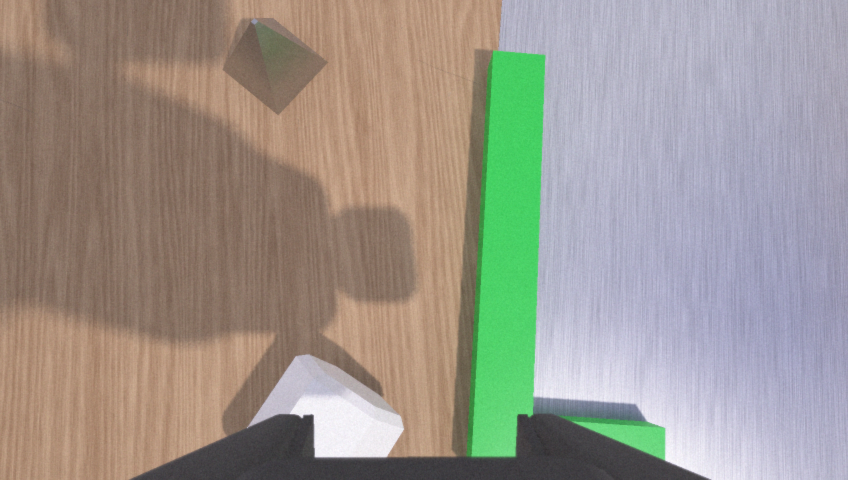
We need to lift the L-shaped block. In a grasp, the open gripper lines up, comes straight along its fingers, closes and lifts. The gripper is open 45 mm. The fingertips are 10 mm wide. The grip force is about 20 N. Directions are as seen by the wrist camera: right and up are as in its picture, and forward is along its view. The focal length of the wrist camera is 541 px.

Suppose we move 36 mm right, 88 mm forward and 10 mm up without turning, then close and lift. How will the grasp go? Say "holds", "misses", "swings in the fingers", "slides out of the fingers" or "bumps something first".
holds

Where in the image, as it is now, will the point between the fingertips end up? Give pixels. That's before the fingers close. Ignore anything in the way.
(512, 326)

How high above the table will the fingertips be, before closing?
9 mm
